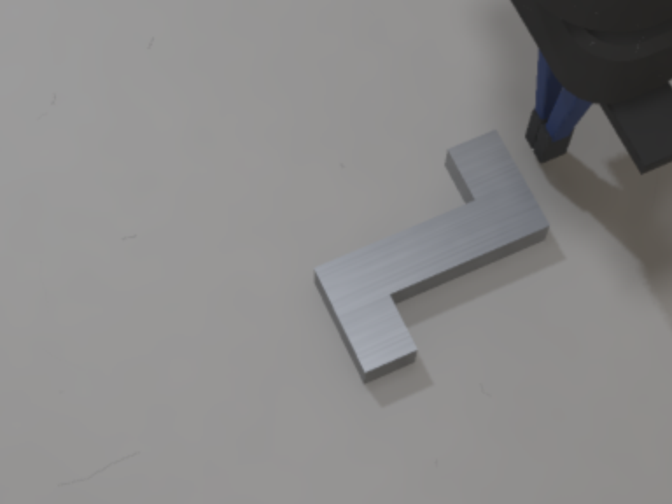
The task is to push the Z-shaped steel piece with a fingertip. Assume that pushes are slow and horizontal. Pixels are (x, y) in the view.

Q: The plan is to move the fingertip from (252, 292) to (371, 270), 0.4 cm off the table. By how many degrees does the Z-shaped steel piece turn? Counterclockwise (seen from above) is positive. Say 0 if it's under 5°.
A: 0
